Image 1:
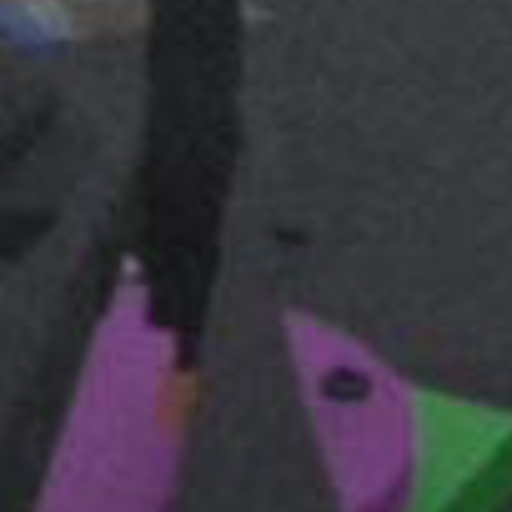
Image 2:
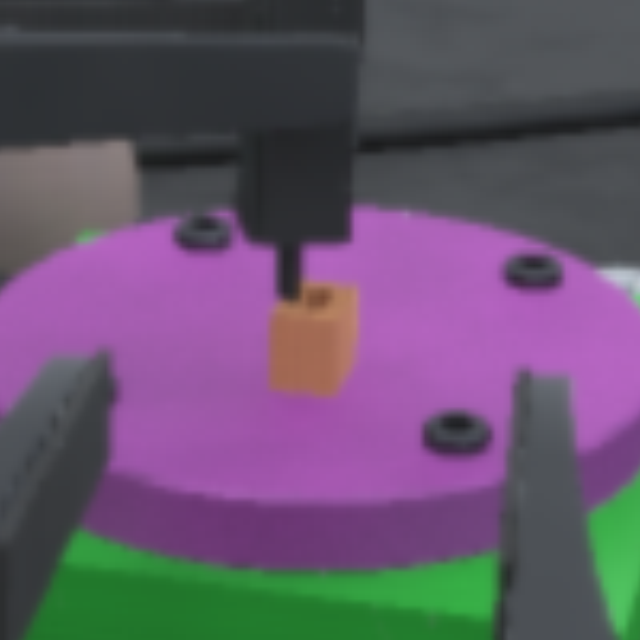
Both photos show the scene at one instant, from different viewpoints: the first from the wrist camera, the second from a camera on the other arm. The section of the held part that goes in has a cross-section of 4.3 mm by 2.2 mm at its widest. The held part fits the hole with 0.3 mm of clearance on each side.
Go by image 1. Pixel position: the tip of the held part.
(190, 368)
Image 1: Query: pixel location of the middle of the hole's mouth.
(203, 361)
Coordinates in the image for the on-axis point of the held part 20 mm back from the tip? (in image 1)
(192, 204)
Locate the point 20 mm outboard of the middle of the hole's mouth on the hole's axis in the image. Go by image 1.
(206, 201)
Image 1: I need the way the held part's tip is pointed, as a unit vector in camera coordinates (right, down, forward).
[-0.05, 0.98, 0.19]
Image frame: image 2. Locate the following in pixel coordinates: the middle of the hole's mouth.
(315, 299)
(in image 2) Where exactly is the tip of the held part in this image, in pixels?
(287, 294)
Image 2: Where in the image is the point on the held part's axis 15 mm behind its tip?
(296, 145)
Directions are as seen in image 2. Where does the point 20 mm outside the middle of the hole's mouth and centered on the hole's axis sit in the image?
(320, 100)
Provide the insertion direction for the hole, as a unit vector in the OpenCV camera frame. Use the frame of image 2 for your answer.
[-0.06, 0.95, 0.31]
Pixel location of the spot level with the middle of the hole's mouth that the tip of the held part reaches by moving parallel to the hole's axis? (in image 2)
(287, 296)
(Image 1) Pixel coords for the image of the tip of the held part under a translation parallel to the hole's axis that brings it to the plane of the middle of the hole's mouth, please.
(190, 370)
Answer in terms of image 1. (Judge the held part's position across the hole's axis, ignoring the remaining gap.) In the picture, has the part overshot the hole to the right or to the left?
It has overshot to the left.
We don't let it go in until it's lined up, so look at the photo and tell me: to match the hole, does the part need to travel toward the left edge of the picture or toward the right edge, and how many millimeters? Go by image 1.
Toward the right edge, 1.4 mm
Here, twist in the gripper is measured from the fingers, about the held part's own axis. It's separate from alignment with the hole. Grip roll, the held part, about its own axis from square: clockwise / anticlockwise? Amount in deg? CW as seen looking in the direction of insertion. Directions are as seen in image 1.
Hard to tell from this view: somewhere between 7° clockwise and 27° anticlockwise. A closer look or another angle would help.
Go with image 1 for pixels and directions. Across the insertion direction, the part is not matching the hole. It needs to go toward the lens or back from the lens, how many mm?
Back from the lens, 2.3 mm.
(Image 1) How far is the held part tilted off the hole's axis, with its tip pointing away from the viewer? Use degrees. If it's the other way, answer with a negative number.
-2
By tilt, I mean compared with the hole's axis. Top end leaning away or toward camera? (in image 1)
away
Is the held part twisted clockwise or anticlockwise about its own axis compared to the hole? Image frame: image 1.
anticlockwise
